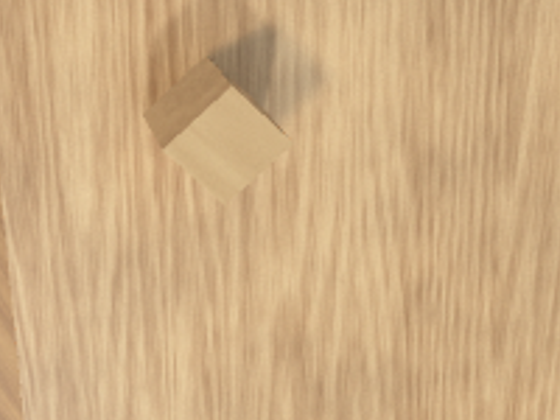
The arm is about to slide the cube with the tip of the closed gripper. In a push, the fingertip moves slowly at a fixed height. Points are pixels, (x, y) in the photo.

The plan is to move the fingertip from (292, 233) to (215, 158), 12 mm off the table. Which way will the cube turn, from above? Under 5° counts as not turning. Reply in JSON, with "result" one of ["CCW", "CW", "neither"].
{"result": "CW"}
